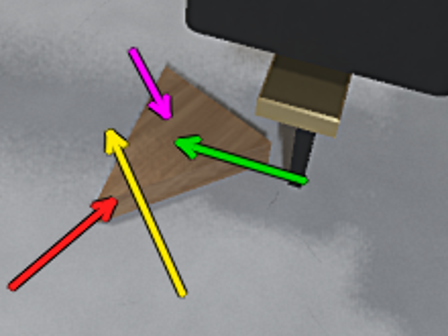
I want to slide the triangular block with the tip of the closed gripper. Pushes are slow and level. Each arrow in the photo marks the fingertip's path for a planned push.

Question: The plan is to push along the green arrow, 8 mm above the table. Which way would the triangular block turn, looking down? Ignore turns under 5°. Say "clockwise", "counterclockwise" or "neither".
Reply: counterclockwise
